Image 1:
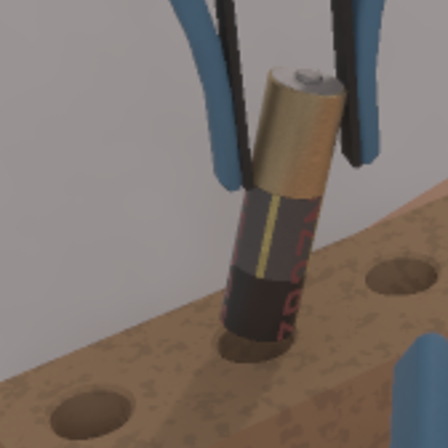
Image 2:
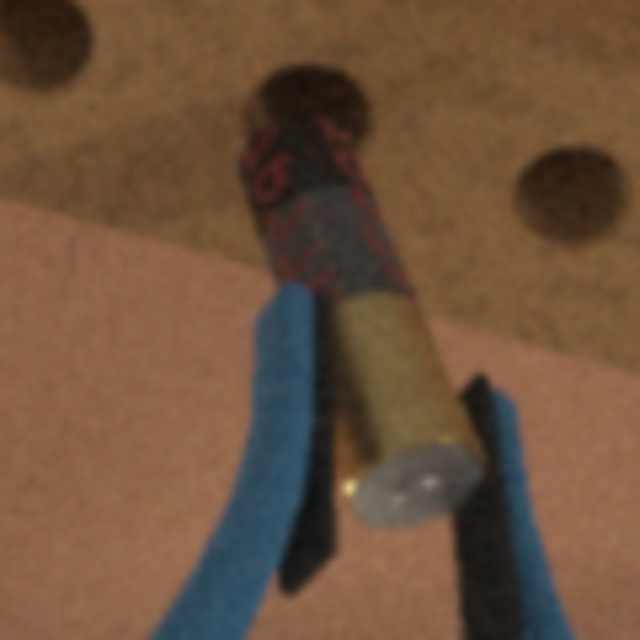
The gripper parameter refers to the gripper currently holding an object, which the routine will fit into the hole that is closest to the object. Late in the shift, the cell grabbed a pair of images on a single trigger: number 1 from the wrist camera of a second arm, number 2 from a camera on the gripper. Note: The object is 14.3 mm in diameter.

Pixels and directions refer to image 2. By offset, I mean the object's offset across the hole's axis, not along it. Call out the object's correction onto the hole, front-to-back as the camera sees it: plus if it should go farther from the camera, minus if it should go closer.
-2.7 mm
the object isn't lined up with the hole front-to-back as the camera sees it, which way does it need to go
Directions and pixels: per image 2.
forward, toward the camera
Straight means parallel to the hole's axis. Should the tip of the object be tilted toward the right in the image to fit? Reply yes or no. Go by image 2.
yes
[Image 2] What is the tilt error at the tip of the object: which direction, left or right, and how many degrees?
Left, 16.1°
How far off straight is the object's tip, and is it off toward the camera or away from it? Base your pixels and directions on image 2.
8.6°, toward the camera
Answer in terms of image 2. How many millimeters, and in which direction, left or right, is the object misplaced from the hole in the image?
1.3 mm, left
